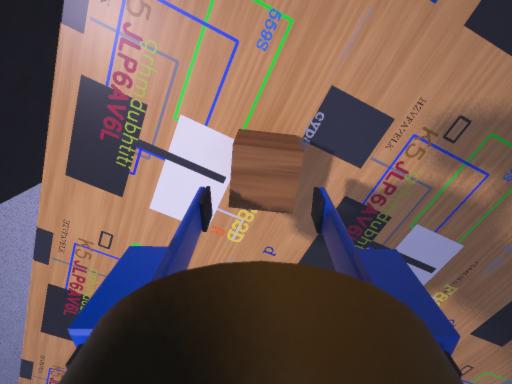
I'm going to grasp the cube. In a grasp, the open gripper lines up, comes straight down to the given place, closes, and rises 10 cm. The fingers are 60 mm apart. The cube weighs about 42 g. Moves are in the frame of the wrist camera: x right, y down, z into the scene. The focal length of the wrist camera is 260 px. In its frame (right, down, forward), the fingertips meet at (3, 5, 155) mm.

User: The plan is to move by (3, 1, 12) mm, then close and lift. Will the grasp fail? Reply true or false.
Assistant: false

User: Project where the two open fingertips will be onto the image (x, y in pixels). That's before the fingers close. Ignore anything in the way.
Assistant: (219, 201) and (312, 202)
